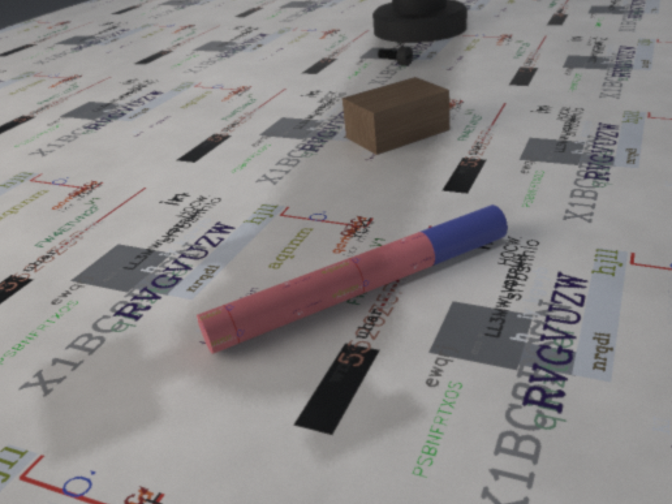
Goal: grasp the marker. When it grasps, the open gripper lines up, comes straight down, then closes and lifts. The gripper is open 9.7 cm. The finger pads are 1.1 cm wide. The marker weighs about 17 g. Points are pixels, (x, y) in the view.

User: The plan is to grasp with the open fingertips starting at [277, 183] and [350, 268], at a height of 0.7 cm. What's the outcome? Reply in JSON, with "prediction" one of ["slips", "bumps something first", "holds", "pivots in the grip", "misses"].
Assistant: {"prediction": "bumps something first"}
